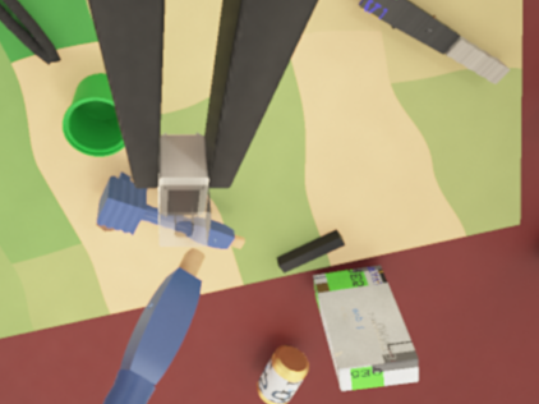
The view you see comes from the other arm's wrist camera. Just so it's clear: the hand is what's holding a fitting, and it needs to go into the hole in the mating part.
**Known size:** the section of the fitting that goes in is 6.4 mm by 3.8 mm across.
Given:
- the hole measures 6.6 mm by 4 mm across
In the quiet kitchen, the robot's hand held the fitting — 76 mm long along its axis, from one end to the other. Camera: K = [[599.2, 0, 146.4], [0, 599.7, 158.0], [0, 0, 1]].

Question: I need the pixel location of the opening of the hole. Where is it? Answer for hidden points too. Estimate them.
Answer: [184, 230]
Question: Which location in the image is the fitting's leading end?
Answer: [195, 254]
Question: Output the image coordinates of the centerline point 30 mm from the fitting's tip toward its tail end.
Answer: [136, 379]
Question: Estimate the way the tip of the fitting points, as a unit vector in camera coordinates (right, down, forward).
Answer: [0.43, -0.74, 0.52]
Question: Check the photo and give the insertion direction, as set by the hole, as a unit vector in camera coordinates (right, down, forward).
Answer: [0.00, -0.77, 0.64]
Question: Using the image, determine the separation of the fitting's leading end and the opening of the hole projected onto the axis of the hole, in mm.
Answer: 3 mm
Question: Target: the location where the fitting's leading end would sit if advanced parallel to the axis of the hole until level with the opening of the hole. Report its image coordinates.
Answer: [194, 243]
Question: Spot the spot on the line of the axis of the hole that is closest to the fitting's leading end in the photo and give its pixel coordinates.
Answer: [184, 241]
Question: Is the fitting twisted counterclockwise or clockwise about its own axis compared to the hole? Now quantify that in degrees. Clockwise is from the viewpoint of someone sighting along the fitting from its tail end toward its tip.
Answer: clockwise, 20°
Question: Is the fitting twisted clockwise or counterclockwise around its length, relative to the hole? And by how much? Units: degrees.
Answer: clockwise, 20°
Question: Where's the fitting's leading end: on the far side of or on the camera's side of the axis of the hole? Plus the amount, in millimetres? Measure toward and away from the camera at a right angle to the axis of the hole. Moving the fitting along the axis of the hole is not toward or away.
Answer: far side, 6 mm
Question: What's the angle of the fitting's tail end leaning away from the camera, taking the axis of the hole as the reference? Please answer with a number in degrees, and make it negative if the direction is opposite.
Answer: +3
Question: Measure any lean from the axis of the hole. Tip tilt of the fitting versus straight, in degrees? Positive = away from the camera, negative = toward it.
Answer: -3°
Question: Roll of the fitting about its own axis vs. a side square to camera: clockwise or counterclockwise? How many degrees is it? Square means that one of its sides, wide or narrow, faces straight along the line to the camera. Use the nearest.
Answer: clockwise, 12°
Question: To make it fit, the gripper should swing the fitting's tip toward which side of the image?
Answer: Left
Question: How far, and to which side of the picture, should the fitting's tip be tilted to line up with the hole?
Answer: 26° to the left
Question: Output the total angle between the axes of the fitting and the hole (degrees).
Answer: 26°
